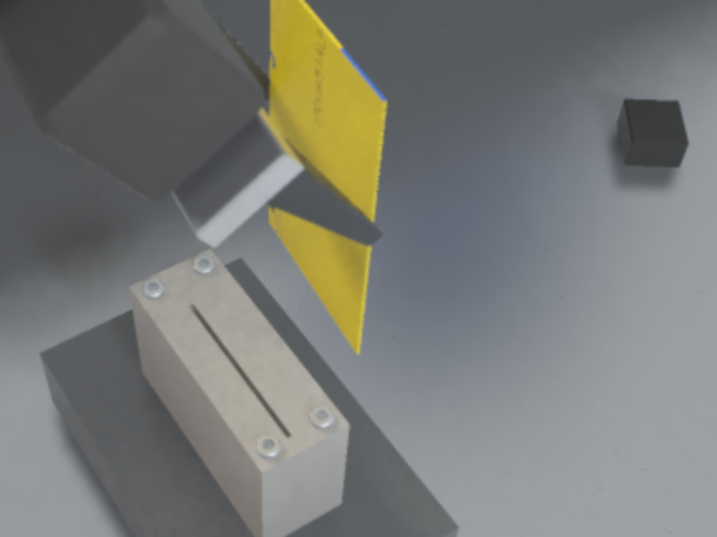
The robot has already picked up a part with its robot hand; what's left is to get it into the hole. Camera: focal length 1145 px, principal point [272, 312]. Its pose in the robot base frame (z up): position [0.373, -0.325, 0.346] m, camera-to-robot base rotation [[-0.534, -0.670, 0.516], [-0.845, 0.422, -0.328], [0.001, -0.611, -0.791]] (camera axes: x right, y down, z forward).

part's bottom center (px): [311, 284]
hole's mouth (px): [238, 367]
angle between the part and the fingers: 37 degrees
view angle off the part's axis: 41 degrees

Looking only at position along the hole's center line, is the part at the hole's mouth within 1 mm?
no
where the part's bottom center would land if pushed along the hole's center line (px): [309, 333]

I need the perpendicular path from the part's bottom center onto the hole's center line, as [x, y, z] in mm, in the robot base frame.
[0.6, 24.3, 0.0]

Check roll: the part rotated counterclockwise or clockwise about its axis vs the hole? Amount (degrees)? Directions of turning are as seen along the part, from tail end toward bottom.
clockwise, 7 degrees

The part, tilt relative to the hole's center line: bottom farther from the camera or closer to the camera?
closer

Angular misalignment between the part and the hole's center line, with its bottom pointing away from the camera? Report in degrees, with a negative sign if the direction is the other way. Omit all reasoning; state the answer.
-2

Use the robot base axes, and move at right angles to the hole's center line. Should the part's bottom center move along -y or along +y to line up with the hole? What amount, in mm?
+y, 24.3 mm

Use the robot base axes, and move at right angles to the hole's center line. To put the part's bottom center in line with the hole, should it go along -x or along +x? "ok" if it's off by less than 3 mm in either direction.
ok

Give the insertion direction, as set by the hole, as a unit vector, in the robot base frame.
[0.00, 0.00, -1.00]

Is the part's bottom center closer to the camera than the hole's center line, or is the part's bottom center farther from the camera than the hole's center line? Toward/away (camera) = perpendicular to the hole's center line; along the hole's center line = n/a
farther

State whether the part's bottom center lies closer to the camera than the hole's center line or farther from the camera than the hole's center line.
farther

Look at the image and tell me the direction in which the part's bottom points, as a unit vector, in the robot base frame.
[-0.03, 0.03, -1.00]
